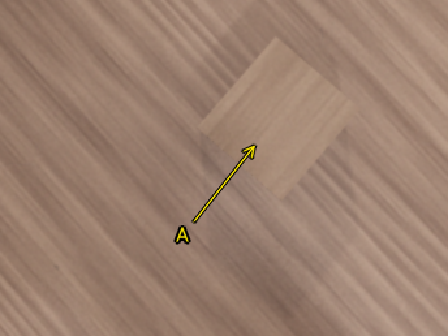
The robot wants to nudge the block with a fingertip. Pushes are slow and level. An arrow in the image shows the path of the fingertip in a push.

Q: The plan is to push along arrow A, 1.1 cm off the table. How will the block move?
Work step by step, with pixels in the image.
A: The push goes from (194, 221) to (254, 146).
In the image, it goes mostly up.
The center of mass is at (275, 119).
The push's line passes through the center of mass.
Pushing up, through the center of mass, slides it with almost no turn.
Answer: It slides along with almost no turn.
